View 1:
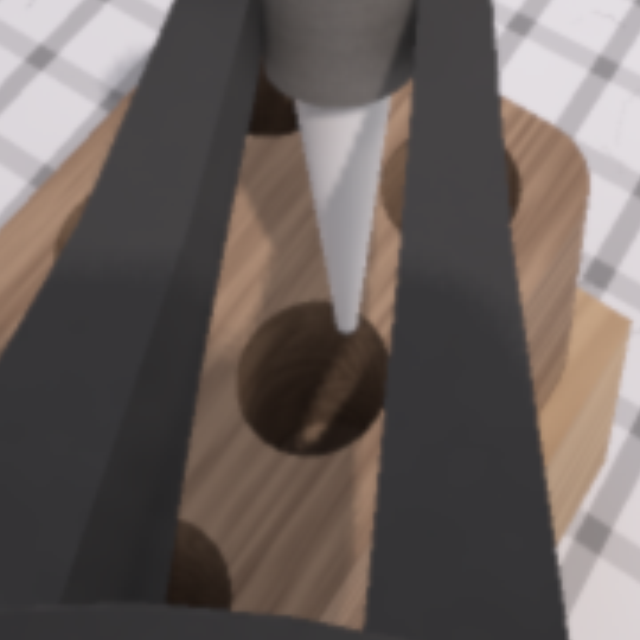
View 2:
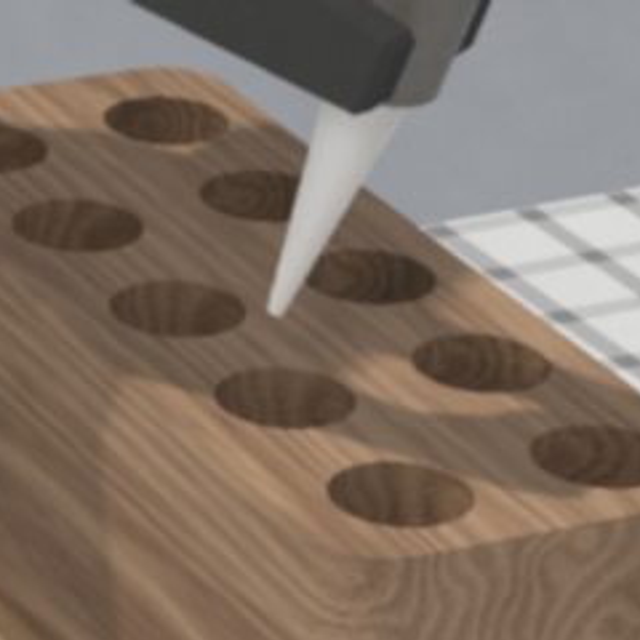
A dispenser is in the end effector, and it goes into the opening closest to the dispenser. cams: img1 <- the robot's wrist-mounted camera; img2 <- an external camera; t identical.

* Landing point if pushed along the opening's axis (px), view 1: x=351, y=377
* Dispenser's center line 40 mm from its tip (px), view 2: x=385, y=49
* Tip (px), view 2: x=275, y=311
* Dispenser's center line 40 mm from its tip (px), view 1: x=341, y=33
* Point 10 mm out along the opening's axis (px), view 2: x=290, y=326
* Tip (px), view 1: x=346, y=324
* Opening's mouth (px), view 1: x=313, y=376
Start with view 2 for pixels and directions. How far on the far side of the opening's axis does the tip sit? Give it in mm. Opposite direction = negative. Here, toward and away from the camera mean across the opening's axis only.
-3.9
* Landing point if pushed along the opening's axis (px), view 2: x=267, y=409
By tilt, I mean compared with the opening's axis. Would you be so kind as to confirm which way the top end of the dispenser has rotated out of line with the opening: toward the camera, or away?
Toward
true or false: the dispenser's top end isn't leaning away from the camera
true
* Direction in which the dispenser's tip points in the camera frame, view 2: [-0.29, 0.75, 0.59]
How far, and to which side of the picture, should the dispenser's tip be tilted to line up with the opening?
15.7° to the right
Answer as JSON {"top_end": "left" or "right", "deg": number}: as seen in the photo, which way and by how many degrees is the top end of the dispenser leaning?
{"top_end": "right", "deg": 15.7}
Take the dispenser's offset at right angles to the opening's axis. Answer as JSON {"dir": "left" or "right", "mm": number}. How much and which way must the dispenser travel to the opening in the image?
{"dir": "right", "mm": 2.1}
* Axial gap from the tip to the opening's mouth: 13.8 mm
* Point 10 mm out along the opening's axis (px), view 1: x=309, y=337
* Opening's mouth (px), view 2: x=285, y=398
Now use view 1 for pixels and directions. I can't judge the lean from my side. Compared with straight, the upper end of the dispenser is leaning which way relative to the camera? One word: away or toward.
away
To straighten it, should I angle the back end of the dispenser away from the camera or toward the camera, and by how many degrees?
Toward the camera, 17.4 degrees
